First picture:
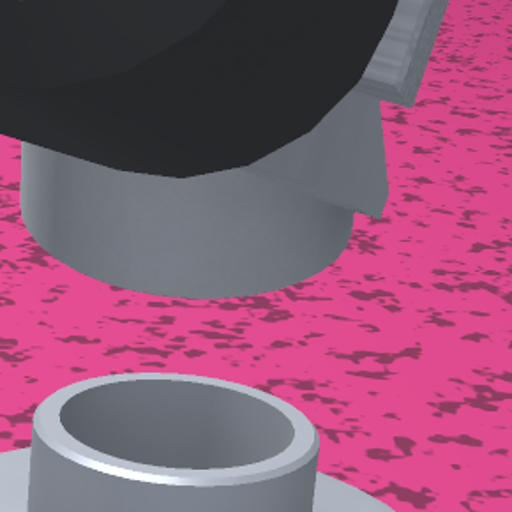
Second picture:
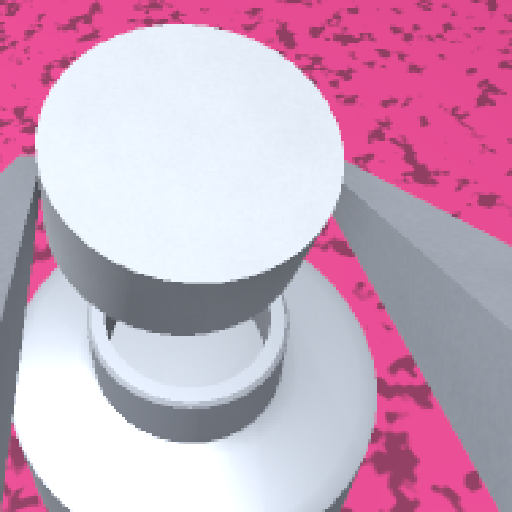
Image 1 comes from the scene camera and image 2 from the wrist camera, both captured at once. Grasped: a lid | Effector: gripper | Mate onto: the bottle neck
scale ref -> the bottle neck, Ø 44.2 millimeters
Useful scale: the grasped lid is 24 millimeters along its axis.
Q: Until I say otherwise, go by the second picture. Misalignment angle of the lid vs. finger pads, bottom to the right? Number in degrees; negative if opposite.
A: 0
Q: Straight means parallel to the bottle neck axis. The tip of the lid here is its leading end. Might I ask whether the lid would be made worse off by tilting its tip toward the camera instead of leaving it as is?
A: No
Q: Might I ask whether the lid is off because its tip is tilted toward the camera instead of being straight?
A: No
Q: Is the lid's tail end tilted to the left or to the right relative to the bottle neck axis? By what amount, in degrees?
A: Right, 6°
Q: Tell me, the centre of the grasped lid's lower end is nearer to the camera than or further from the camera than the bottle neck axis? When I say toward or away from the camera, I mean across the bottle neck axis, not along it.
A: Further
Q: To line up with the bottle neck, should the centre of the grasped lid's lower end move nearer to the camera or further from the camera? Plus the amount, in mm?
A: Nearer, 1.4 mm
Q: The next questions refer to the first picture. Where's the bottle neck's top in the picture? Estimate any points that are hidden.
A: (177, 422)
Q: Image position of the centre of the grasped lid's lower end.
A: (187, 211)
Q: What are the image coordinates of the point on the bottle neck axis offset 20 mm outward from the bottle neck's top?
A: (188, 298)
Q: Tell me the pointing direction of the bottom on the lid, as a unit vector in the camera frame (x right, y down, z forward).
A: [-0.08, 0.83, 0.55]
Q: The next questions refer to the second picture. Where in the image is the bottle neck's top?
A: (186, 310)
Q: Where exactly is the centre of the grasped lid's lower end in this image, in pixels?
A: (174, 208)
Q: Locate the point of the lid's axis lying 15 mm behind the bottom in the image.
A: (182, 167)
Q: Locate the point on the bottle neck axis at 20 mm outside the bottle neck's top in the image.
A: (186, 255)
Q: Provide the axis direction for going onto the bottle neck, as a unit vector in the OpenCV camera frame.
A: [0.09, 0.69, 0.71]
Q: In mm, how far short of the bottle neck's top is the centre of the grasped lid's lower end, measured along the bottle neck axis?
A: 32.9 mm
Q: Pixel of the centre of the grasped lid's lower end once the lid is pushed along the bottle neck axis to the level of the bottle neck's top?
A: (175, 305)
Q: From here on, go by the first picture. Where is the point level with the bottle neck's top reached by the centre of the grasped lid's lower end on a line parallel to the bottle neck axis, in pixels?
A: (169, 415)
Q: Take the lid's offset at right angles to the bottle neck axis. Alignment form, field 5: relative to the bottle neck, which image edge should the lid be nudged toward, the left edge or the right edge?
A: Right edge
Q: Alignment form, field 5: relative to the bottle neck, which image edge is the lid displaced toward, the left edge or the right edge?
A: Left edge
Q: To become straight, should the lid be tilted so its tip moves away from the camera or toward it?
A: It should be tilted so its tip moves toward the camera.
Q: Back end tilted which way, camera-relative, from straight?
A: Toward the camera.
